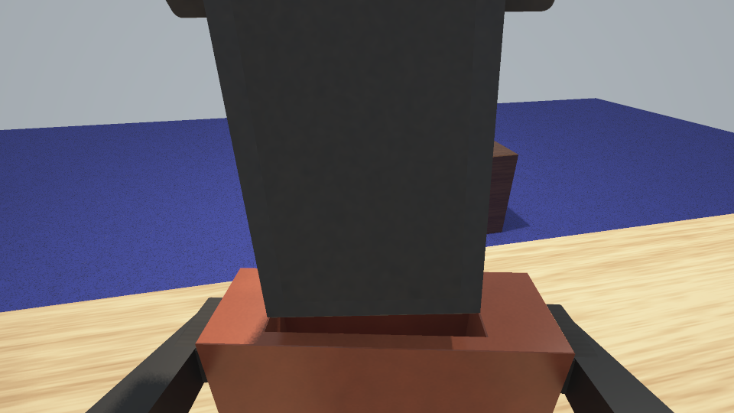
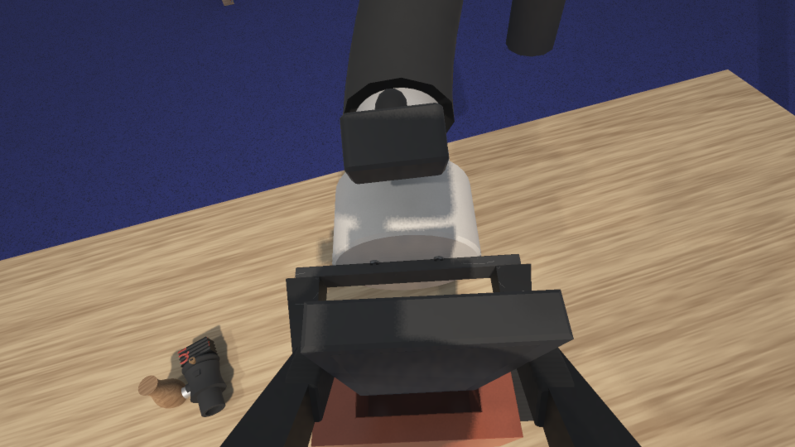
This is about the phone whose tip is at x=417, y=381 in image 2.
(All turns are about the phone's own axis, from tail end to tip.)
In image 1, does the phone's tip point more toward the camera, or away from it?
Away
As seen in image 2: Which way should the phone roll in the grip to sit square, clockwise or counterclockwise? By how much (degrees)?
4 degrees clockwise
